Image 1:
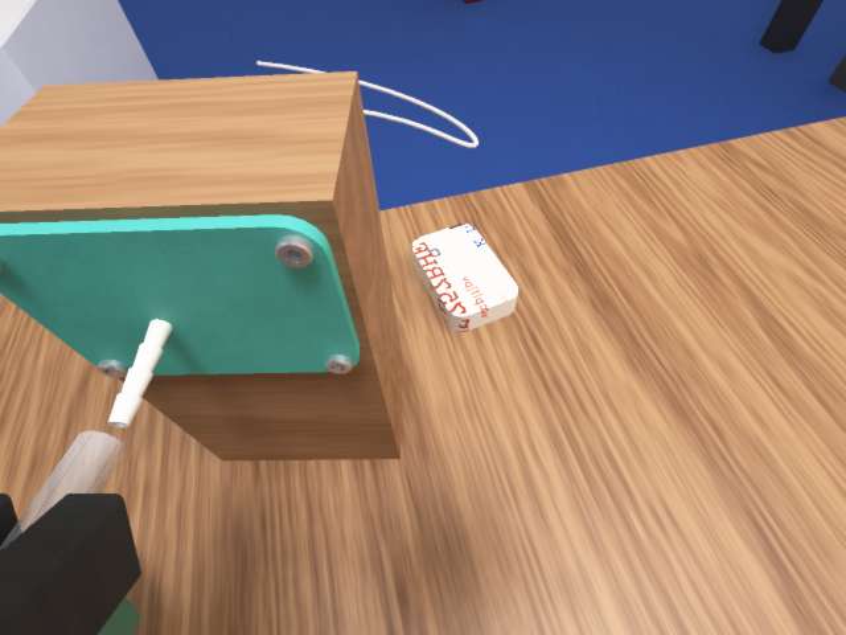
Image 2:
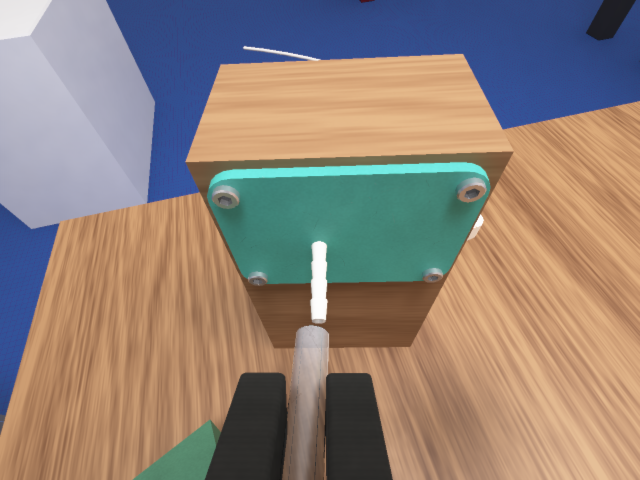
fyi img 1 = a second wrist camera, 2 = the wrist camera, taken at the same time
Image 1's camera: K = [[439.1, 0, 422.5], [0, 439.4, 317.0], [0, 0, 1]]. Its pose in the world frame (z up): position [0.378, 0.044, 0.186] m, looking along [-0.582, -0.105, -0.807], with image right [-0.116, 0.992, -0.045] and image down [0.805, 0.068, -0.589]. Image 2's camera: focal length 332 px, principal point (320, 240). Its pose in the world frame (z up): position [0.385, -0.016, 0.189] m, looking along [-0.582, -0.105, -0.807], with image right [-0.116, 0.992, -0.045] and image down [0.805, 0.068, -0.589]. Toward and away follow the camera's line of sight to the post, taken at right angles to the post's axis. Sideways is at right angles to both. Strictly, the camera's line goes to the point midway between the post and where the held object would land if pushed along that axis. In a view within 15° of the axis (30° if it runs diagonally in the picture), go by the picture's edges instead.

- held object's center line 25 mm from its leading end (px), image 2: (304, 443)
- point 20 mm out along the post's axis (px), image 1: (70, 534)
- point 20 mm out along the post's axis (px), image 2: (318, 404)
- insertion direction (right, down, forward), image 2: [0.00, -0.81, 0.59]
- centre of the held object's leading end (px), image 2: (312, 333)
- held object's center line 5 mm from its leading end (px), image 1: (88, 465)
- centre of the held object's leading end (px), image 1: (103, 441)
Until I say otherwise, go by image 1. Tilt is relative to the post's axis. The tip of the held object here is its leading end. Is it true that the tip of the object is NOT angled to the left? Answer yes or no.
yes
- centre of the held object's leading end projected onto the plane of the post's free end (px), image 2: (313, 321)
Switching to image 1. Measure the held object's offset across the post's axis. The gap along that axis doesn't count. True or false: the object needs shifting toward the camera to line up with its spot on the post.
True
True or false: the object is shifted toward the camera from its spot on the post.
False
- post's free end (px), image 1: (118, 424)
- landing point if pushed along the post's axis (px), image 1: (111, 424)
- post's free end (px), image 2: (318, 321)
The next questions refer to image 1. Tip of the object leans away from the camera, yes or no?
Yes
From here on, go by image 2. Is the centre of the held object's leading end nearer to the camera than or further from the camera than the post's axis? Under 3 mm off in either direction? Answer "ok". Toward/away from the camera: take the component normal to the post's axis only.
ok
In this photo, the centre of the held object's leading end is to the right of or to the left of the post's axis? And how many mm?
left, 1.5 mm
